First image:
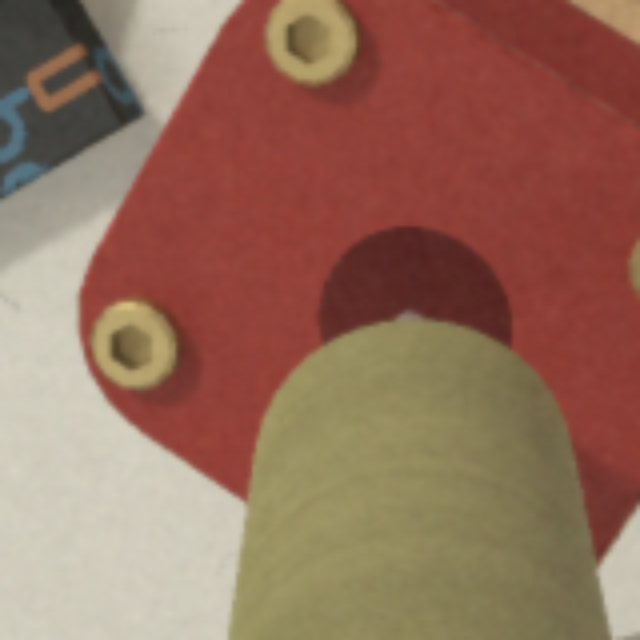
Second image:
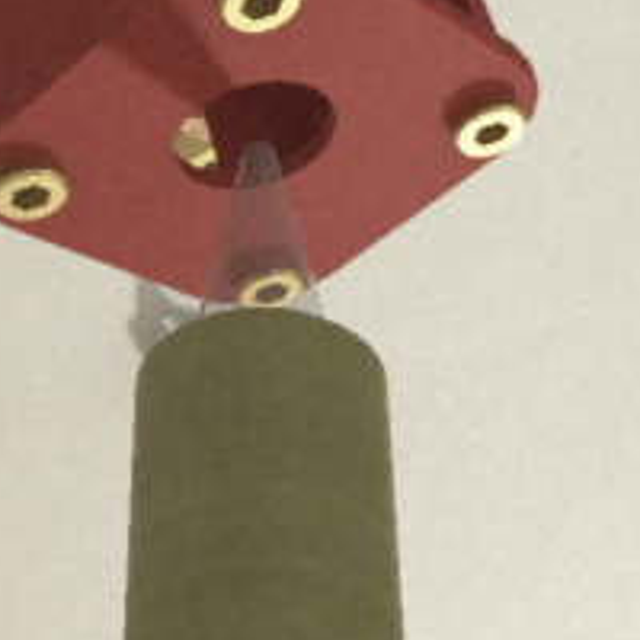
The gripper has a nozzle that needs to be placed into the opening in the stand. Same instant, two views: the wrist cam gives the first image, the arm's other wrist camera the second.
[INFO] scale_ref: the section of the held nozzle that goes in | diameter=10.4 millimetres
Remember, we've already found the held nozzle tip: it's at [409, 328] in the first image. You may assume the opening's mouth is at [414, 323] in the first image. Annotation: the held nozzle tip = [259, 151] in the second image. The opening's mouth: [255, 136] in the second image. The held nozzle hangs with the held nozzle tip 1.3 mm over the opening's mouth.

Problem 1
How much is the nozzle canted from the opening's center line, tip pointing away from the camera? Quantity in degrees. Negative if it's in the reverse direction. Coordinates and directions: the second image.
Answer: 10
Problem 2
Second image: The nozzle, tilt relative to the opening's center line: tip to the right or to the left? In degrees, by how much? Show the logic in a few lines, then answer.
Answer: Tip at [259, 151]
30 mm back along its center line: [262, 500]
If it were straight, that would be at [369, 520]
The difference has a component of 94.7 px to the left
At about 16.09 px/mm, that's 94.7 / 16.09 = 5.9 mm
Its rear end leans asin(5.9 / 30) = 11° that way, so its tip points to the right
Answer: 11° right
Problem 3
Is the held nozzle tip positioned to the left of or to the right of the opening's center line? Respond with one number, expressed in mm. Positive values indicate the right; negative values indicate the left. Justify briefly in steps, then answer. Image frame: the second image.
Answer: Tip at [259, 151], opening at [255, 136]
Gap along the axis ≈ 1.3 mm
Pushed straight in, it lands at [254, 137]
Its miss has a component of 1.0 px to the left
Scale that way ≈ 13.86 px/mm
Offset = 1.0 / 13.86 = 0.1 mm
Answer: -0.1
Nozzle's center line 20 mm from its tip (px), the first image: [413, 459]
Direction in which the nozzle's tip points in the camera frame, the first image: [0.00, -0.20, 0.98]
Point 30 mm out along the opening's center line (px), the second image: [364, 501]
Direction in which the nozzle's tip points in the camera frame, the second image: [-0.01, -0.77, 0.64]
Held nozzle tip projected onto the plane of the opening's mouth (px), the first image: [415, 322]
